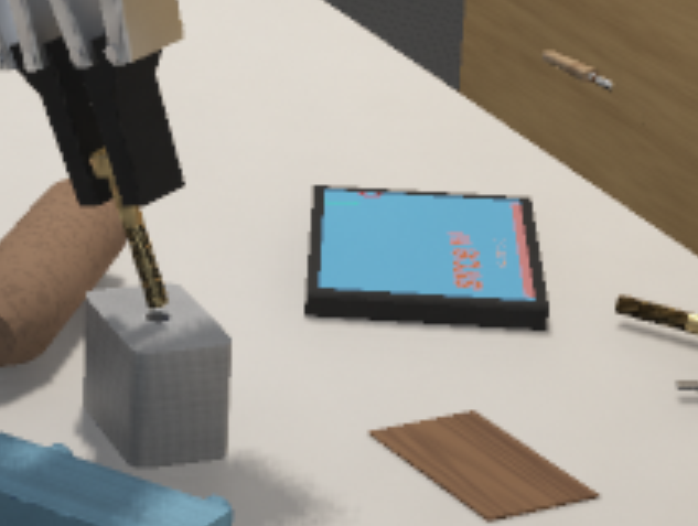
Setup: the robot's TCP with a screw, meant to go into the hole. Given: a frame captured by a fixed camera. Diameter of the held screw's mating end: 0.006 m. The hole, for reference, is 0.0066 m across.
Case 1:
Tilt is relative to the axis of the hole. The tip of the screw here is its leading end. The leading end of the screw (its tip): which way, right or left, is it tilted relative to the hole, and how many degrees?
Right, 19°
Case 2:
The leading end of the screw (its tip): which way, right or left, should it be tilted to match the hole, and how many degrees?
Left, 19°
